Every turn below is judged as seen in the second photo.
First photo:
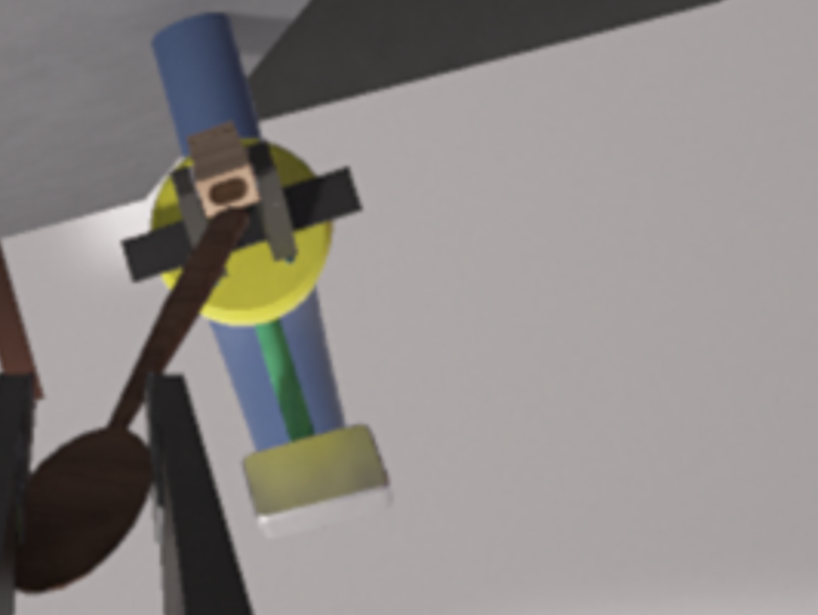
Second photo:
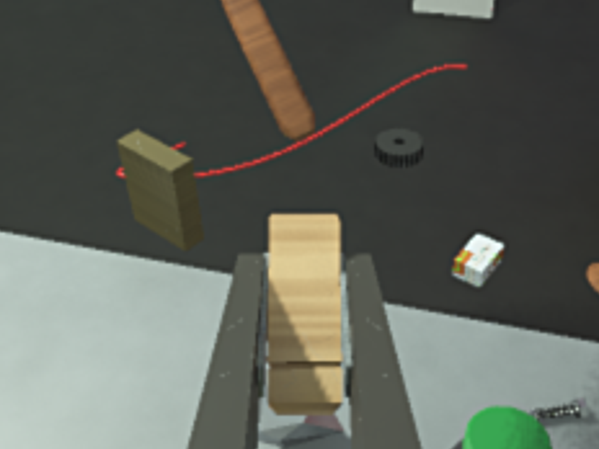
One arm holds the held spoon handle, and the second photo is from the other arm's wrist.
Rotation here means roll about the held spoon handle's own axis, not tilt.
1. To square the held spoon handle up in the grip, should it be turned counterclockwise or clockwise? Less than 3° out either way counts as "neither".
Counterclockwise
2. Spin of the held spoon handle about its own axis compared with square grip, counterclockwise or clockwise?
Clockwise
